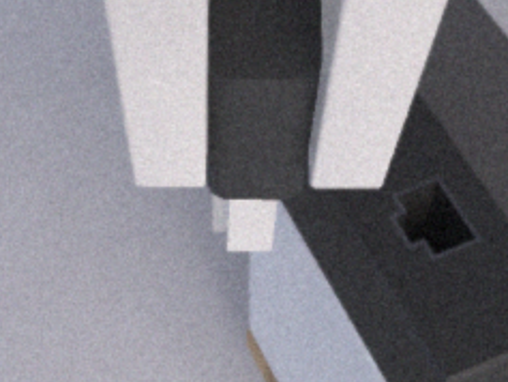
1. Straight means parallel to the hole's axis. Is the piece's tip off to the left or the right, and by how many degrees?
The left, 2.8°
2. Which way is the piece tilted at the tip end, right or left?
Left
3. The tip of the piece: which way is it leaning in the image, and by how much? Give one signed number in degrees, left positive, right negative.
2.8°
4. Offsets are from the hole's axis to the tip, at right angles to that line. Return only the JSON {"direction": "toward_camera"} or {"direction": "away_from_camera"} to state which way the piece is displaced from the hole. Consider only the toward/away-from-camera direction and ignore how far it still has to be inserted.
{"direction": "toward_camera"}
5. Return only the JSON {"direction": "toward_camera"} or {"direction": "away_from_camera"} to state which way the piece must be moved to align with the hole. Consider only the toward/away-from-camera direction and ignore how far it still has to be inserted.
{"direction": "away_from_camera"}
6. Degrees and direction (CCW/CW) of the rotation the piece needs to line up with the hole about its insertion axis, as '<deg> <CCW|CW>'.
24.7 CCW
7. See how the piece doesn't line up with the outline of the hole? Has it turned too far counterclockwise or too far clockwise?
clockwise
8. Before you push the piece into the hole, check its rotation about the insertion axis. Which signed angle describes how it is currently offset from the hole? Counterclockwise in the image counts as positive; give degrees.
-24.7°
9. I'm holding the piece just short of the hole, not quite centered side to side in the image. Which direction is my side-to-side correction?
Rightward.
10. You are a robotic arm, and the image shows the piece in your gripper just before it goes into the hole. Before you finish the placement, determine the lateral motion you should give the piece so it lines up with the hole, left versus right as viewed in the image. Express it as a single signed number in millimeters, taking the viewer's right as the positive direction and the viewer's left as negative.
+28.0 mm
